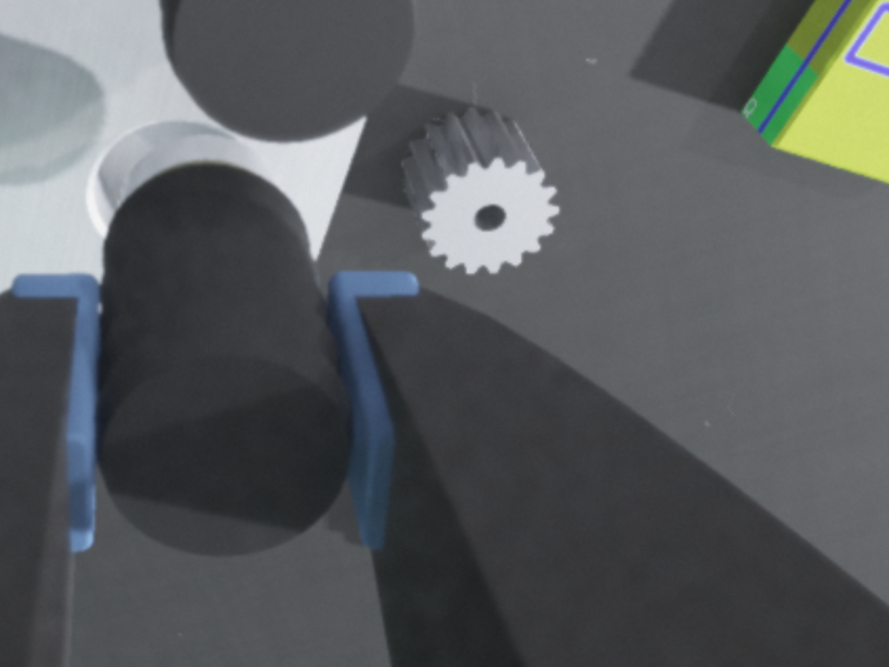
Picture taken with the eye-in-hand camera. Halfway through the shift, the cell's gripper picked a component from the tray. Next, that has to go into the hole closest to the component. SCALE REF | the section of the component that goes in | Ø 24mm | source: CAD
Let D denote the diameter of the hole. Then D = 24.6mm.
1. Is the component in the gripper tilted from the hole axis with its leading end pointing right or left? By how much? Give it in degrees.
1° right
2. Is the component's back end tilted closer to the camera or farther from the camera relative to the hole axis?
Closer
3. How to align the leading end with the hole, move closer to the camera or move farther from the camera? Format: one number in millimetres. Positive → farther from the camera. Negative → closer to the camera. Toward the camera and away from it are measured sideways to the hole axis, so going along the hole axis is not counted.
+5.1
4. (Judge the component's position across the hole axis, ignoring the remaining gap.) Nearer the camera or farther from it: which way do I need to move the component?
Farther from it.
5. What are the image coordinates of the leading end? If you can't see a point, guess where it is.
(201, 209)
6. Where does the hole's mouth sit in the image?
(174, 194)
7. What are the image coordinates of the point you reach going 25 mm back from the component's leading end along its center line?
(210, 298)
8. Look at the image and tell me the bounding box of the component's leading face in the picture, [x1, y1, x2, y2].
[121, 135, 281, 279]
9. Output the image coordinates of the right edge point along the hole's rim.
(254, 186)
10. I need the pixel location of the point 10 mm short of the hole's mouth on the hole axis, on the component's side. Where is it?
(177, 230)
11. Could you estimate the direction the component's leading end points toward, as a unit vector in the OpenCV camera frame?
[0.00, -0.46, 0.89]
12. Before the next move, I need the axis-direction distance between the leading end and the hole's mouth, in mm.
12.9
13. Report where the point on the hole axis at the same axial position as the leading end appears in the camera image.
(178, 242)
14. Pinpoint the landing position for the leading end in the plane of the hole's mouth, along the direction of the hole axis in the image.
(195, 163)
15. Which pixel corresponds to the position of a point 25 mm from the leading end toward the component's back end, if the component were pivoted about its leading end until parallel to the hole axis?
(214, 316)
